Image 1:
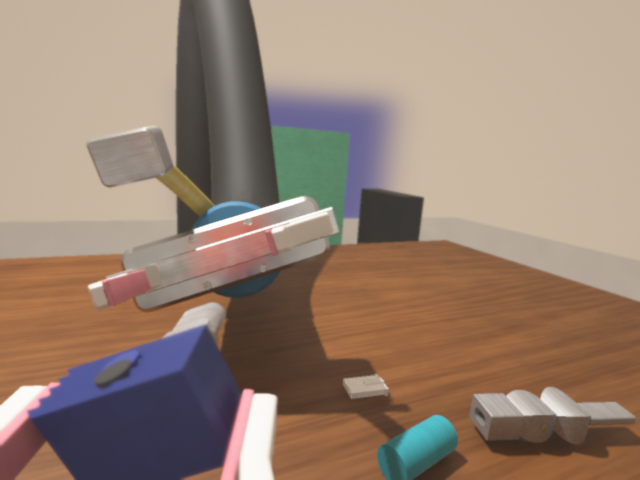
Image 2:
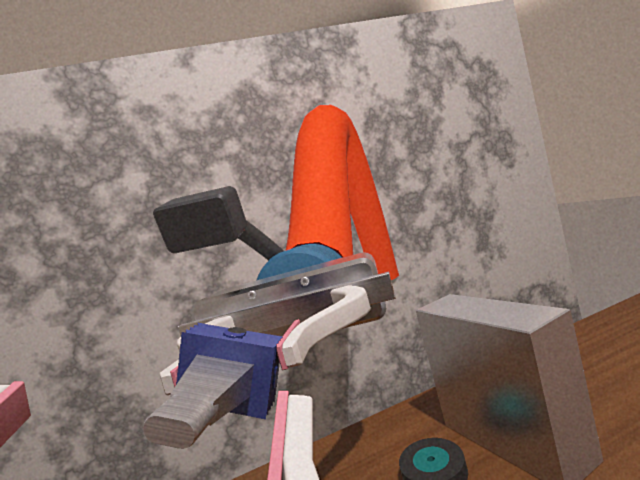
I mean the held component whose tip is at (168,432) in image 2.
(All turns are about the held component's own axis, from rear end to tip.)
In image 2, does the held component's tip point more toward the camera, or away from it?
Toward

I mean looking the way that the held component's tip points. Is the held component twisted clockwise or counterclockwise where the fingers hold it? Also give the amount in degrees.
23 deg counterclockwise

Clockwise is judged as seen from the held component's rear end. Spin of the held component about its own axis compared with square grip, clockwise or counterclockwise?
Counterclockwise

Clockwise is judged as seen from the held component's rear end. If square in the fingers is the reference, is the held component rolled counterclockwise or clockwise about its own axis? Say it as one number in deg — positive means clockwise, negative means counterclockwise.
-23

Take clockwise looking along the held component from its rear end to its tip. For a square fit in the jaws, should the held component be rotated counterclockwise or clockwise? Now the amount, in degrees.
23 deg clockwise
